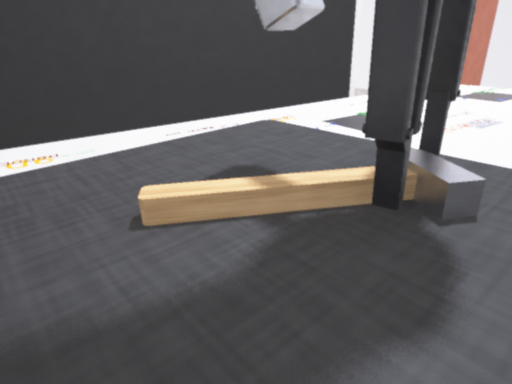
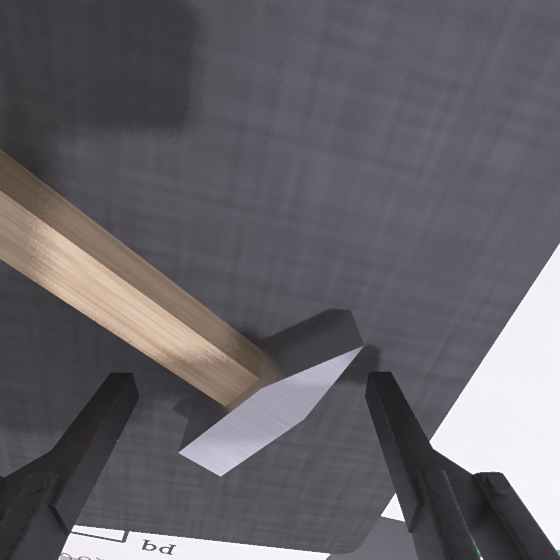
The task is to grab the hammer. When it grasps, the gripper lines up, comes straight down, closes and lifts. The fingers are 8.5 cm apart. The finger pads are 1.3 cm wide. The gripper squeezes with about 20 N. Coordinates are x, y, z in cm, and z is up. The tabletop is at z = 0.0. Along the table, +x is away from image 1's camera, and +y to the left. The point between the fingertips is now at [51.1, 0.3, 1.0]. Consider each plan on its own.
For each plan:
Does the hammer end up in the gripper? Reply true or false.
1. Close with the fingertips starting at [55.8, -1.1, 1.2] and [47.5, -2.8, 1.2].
false
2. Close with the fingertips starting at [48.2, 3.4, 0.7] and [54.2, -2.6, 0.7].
true
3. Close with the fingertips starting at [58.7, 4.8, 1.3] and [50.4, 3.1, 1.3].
false
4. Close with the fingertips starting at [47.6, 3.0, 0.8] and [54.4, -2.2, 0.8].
true
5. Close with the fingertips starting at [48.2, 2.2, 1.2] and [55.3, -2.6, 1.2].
true
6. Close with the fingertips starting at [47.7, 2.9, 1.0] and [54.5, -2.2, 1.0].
true
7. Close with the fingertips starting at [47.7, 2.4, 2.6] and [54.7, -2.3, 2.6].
false
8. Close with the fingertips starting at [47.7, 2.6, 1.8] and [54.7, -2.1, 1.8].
true
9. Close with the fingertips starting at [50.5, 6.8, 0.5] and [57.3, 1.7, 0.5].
false
